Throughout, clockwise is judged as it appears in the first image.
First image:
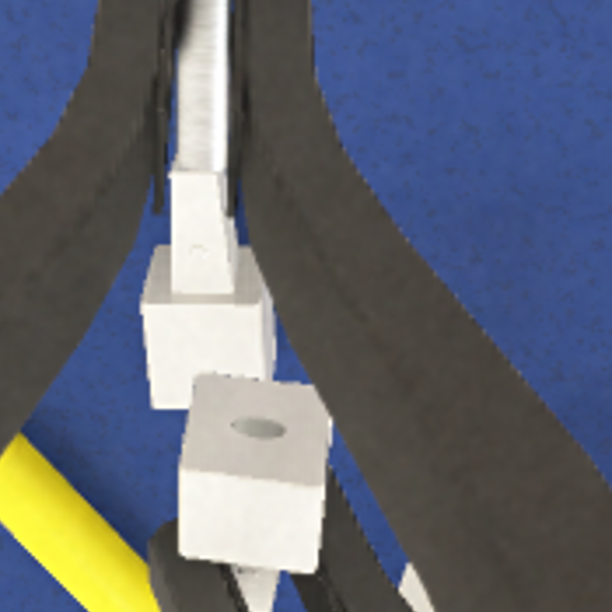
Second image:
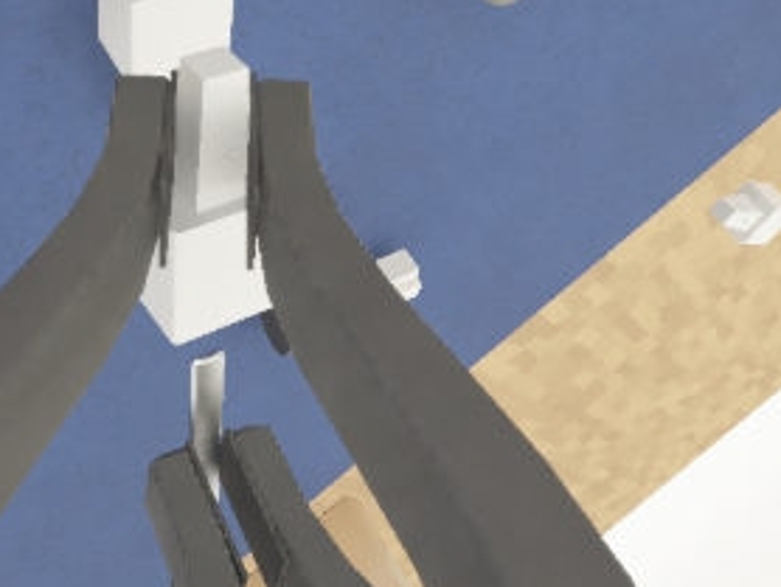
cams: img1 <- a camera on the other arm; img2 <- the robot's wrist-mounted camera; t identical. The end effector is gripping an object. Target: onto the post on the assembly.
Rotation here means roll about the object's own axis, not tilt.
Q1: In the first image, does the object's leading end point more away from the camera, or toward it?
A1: Toward

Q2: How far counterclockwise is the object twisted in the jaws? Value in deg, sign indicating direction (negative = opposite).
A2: -31
